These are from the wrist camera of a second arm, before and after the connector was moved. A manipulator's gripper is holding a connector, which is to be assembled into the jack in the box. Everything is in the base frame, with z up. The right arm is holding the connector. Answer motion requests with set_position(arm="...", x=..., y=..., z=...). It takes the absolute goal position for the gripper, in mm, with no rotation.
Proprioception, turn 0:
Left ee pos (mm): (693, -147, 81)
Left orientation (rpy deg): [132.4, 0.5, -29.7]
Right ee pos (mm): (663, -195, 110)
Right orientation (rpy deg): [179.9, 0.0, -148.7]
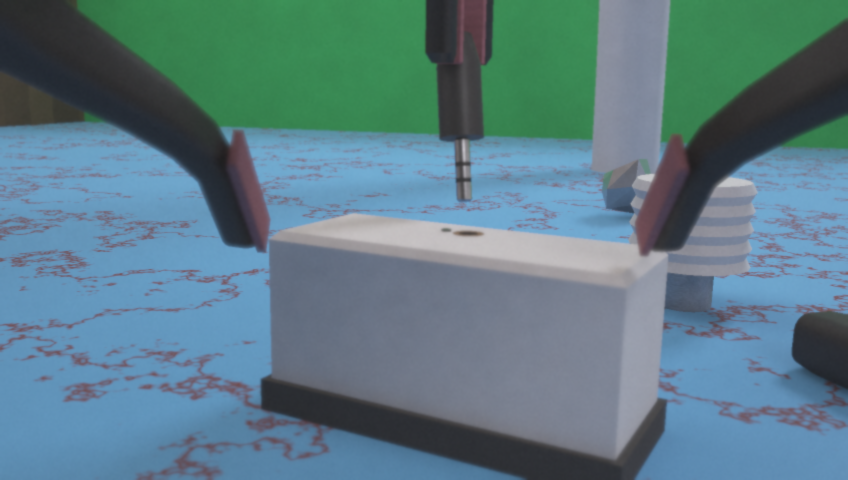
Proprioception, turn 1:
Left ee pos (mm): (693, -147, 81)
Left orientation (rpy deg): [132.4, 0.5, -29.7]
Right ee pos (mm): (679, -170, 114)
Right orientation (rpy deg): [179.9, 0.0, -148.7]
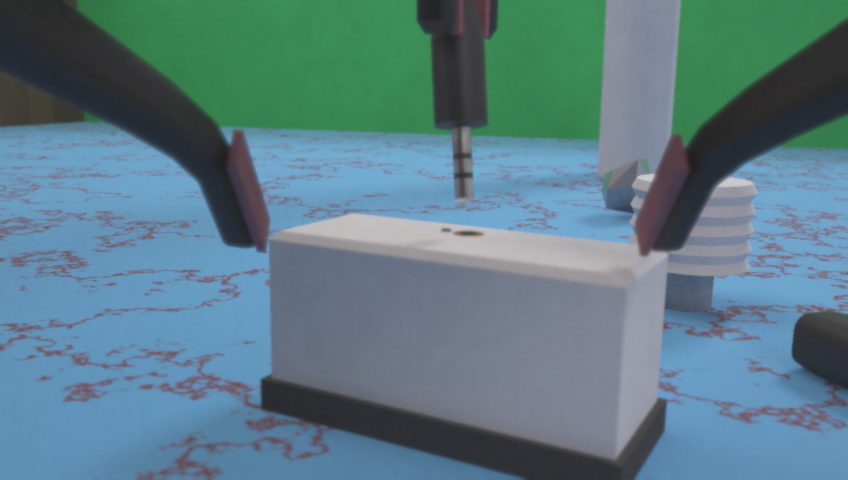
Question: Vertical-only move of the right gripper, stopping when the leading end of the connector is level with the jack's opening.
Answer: set_position(arm="right", x=679, y=-170, z=108)
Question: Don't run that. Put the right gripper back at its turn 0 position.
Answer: set_position(arm="right", x=663, y=-195, z=110)
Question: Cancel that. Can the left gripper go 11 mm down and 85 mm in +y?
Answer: set_position(arm="left", x=693, y=-62, z=70)
